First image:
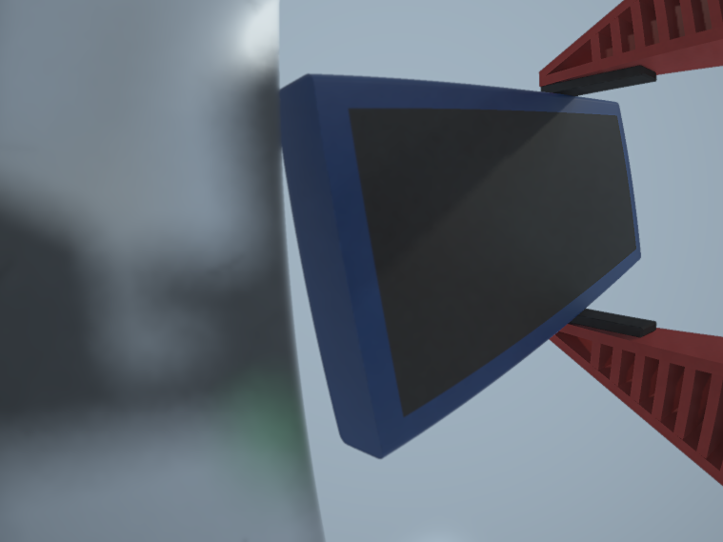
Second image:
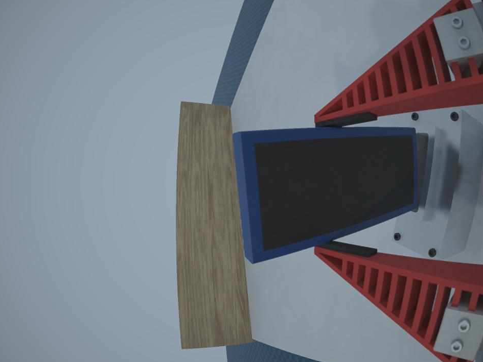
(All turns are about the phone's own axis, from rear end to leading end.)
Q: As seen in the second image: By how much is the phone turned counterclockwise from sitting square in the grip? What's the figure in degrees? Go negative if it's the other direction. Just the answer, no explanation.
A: -5.7
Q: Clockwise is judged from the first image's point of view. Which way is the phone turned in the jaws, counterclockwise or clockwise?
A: counterclockwise
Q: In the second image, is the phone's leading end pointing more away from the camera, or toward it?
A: away
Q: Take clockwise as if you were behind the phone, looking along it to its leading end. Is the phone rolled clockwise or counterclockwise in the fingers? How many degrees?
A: clockwise, 5.7°
